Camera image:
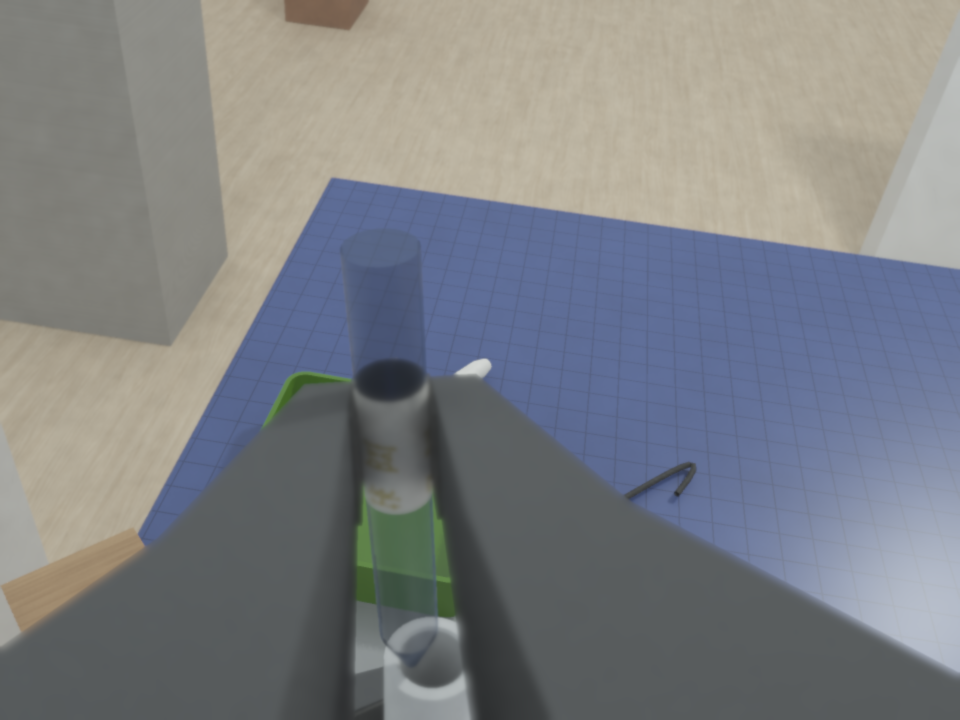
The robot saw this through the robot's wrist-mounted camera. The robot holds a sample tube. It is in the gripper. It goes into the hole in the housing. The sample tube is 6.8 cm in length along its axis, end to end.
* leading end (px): (411, 661)
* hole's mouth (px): (432, 657)
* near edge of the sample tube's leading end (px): (411, 667)
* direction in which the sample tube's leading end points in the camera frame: [0.00, 0.81, 0.59]
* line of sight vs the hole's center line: 35°
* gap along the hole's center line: 0.4 mm
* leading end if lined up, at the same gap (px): (432, 655)
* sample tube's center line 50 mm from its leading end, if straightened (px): (419, 395)
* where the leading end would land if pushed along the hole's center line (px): (411, 663)
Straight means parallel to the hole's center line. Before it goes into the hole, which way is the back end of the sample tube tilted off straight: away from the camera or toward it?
The back end is tilted 2° away from the camera.
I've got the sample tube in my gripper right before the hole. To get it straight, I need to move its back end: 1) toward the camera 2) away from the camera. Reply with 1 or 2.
1
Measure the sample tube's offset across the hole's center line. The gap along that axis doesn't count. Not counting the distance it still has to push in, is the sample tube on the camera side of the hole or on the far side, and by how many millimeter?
On the camera side, 1.1 mm.
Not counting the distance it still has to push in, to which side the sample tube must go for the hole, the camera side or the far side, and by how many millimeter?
To the far side, 1.1 mm.
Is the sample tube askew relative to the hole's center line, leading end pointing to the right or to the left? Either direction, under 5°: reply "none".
none
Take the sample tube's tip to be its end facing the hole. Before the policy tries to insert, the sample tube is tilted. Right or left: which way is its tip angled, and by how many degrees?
Right, 4 degrees
